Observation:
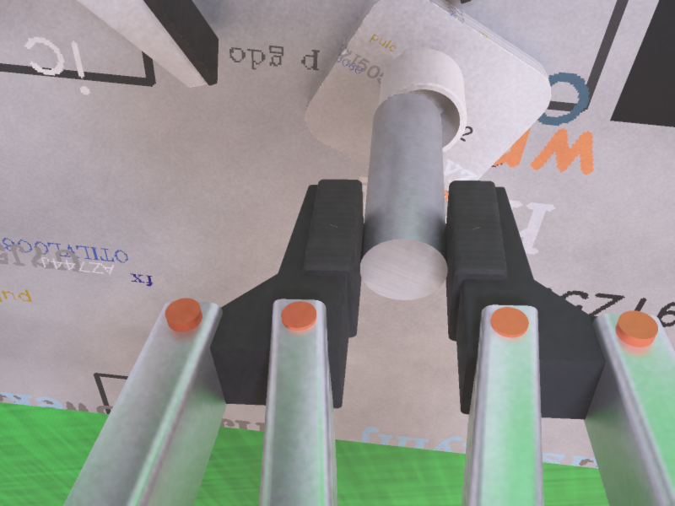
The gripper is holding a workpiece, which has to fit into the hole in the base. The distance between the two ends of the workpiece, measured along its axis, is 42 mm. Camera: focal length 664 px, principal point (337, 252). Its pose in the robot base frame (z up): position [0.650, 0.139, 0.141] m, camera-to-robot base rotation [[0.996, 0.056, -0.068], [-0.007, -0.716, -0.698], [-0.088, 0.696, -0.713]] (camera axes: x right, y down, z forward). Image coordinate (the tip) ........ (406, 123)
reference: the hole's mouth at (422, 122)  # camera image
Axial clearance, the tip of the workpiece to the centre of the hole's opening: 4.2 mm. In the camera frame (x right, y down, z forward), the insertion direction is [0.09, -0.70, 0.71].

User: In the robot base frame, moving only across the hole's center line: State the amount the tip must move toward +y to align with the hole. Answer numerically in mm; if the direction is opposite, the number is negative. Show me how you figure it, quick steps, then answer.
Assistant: Move to the right ≈ 3.1 mm, along [1.00, 0.07, 0.00]
Move further from the camera ≈ 2.7 mm, along [0.07, -1.00, 0.00]
y: 3.1 × 0.07 + 2.7 × -1.0 = -2.5 mm
Answer: -2.5
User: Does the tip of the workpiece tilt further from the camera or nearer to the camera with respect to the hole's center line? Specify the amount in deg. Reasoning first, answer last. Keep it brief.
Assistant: If it were straight, the workpiece would be seen about 33° from end-on
It's seen about 33° from end-on
Its tail end leans 33 - 33 = 0°
Answer: 0 degrees
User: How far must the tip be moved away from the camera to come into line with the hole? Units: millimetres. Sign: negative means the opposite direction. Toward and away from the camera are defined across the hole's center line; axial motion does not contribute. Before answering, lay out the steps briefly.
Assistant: Tip at (406, 123), hole at (422, 122)
Gap along the axis ≈ 4.2 mm
Pushed straight in, it lands at (407, 111)
Its miss has a component of 10.9 px nearer to the camera
Scale that way ≈ 4.08 px/mm
Offset = 10.9 / 4.08 = 2.7 mm
Answer: +2.7
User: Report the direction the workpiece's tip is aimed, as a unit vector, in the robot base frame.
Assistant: [0.00, 0.00, -1.00]
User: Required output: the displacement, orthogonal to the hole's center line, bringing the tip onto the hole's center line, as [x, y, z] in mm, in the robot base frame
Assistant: [3.3, -2.5, 0.0]
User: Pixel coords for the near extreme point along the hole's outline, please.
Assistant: (422, 89)
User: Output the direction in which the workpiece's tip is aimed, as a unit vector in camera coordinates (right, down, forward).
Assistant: [0.09, -0.70, 0.71]
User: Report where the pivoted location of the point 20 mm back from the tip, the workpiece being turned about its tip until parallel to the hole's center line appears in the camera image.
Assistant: (405, 183)
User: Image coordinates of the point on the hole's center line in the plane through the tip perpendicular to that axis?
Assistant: (422, 133)
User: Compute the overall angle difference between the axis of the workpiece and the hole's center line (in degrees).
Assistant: 0
